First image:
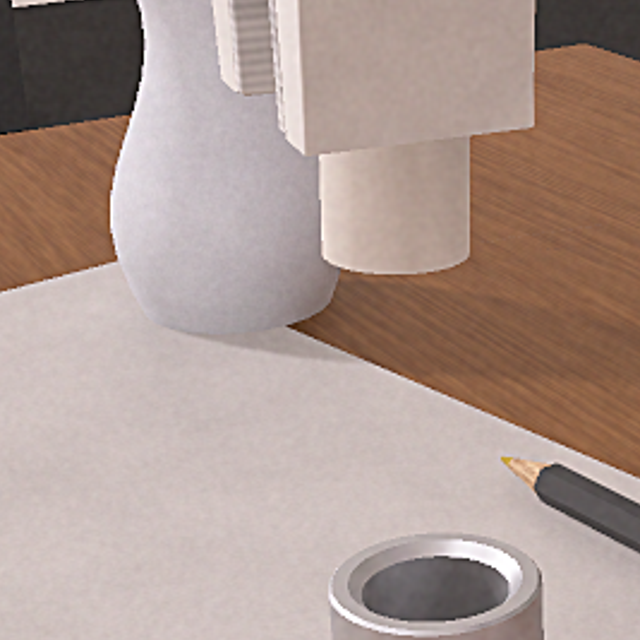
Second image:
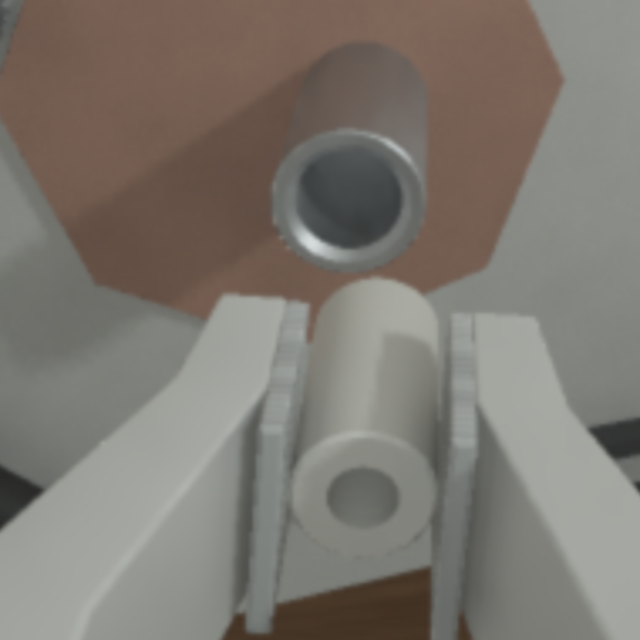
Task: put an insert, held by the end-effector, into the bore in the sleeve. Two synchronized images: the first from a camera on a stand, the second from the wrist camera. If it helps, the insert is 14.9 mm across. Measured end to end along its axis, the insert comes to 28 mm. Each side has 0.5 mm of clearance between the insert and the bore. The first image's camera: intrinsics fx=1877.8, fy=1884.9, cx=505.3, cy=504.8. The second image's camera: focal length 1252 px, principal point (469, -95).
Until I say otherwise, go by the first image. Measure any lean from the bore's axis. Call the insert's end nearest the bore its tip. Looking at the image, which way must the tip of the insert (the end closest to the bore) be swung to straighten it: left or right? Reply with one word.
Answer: right
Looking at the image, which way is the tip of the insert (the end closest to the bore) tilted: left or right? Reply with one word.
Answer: left
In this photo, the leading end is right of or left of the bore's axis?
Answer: Left
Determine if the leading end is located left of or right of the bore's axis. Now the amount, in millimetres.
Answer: 2 mm left
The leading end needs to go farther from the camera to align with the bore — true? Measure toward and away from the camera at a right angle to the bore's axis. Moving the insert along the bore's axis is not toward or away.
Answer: No
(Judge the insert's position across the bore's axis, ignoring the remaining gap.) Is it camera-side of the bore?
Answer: No.
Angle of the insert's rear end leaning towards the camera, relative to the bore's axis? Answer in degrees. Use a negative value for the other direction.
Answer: -0.9
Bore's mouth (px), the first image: (434, 579)
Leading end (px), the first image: (395, 251)
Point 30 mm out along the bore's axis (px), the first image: (420, 313)
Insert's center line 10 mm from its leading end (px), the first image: (394, 154)
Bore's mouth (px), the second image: (348, 203)
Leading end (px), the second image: (376, 333)
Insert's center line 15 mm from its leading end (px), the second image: (370, 414)
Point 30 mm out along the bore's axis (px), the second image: (331, 312)
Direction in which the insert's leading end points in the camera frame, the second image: [-0.02, -0.26, 0.96]
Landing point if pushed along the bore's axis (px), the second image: (388, 204)
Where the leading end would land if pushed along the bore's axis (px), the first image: (413, 556)
